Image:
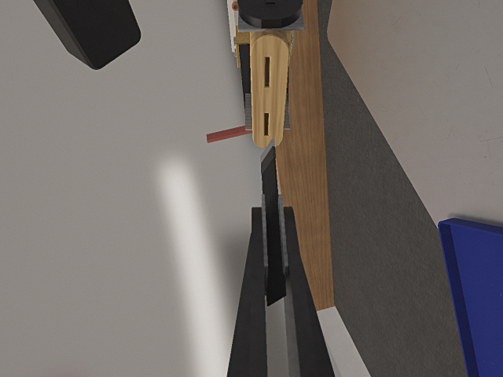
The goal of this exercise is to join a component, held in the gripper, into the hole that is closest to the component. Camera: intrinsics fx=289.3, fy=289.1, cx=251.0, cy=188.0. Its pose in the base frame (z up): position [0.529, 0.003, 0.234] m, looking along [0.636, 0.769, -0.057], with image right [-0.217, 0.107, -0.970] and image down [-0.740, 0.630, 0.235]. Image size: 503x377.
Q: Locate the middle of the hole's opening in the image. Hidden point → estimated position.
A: [266, 124]

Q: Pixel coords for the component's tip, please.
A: [267, 148]

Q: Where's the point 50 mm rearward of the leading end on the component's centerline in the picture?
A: [274, 272]

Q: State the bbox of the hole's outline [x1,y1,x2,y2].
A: [264, 113, 268, 135]

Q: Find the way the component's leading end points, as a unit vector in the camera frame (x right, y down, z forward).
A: [-0.01, -0.80, 0.60]

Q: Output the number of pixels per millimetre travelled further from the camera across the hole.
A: 2.0

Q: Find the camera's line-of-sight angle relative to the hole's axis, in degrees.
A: 38°

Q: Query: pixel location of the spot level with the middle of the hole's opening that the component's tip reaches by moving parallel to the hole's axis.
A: [266, 129]

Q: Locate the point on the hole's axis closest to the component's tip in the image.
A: [267, 143]

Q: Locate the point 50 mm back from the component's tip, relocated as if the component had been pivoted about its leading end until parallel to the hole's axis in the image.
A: [274, 269]

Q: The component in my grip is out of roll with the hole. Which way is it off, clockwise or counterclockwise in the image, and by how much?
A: Clockwise, by 24°.

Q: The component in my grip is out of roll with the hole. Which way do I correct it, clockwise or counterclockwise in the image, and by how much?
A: Counterclockwise, by 24°.

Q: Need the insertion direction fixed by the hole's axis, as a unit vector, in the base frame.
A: [0.98, 0.00, -0.21]

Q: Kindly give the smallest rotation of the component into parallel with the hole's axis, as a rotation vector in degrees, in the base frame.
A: [0, 0, 2]

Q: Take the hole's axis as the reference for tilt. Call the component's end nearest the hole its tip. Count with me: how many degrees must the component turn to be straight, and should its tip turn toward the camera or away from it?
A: 2 degrees, away from the camera.

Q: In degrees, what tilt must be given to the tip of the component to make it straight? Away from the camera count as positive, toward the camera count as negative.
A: +2°

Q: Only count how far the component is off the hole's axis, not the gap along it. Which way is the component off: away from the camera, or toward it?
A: away

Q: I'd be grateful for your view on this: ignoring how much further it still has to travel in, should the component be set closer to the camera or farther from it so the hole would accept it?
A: closer

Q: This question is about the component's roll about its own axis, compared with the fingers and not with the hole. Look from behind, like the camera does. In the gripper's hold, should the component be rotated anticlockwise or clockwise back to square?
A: It should be rotated anticlockwise by 24 degrees.

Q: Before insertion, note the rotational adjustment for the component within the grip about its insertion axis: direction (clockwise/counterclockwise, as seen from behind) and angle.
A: Counterclockwise, 24°
